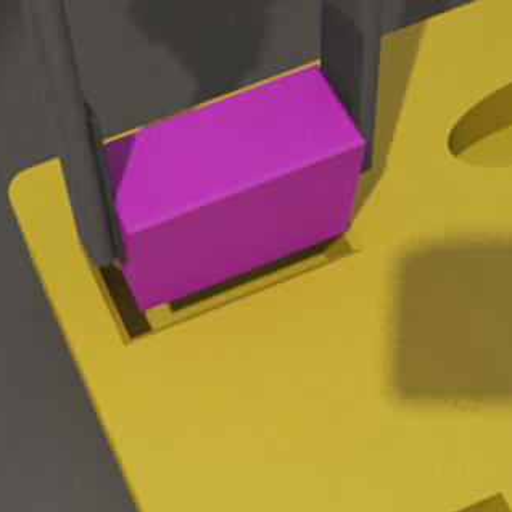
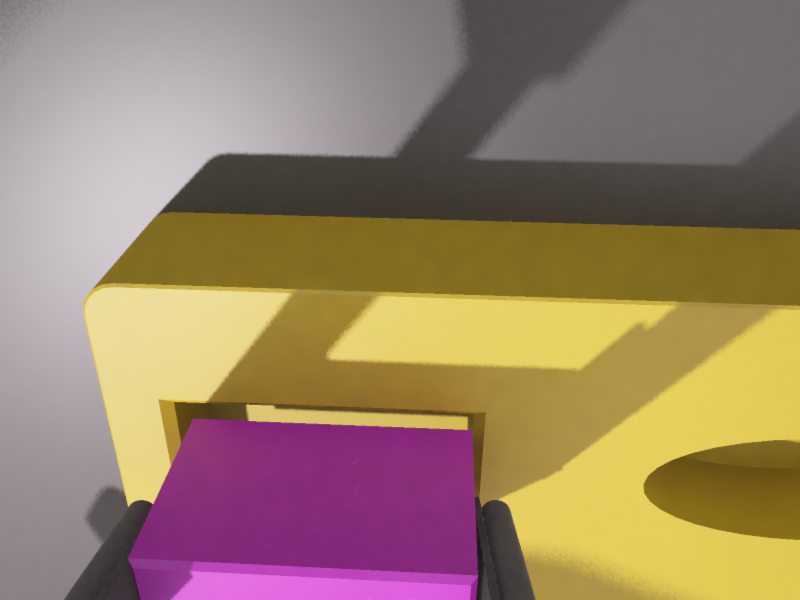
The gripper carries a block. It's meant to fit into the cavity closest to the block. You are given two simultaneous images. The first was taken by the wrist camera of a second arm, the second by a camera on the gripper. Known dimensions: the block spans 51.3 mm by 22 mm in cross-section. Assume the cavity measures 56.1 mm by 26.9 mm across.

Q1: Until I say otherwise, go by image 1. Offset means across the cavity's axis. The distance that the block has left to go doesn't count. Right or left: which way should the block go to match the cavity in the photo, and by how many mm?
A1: Left, 1 mm

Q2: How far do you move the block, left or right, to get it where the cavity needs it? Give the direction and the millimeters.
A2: 1 mm left

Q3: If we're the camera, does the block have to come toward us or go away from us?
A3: toward us
